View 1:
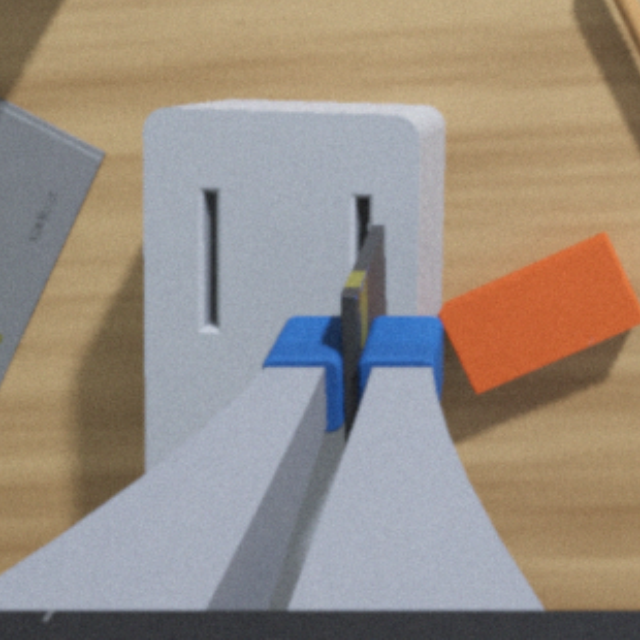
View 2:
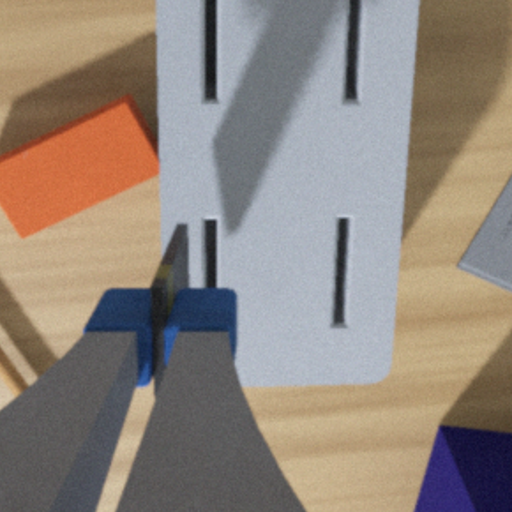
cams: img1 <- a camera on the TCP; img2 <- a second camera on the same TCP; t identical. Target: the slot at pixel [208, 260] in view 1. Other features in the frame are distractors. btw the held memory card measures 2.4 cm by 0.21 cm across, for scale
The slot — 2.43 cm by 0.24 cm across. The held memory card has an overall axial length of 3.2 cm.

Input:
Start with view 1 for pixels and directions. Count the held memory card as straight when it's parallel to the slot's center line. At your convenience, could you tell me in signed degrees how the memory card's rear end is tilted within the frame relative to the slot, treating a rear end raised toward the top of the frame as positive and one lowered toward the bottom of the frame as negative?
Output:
-6°

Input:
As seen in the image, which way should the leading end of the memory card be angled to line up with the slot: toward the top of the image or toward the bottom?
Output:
bottom

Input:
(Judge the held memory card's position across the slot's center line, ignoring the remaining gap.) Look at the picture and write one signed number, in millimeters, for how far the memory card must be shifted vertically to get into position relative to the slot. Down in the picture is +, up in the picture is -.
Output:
-3 mm

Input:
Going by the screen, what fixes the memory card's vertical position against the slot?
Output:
Bring it higher

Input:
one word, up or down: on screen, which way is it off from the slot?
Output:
down

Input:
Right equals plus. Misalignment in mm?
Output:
32 mm

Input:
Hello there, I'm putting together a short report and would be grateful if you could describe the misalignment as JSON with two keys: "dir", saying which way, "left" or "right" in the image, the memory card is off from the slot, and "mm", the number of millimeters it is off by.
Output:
{"dir": "right", "mm": 32}

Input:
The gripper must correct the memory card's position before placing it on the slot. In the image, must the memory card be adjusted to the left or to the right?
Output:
To the left

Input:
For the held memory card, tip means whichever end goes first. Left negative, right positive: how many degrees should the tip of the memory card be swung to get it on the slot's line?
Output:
5°
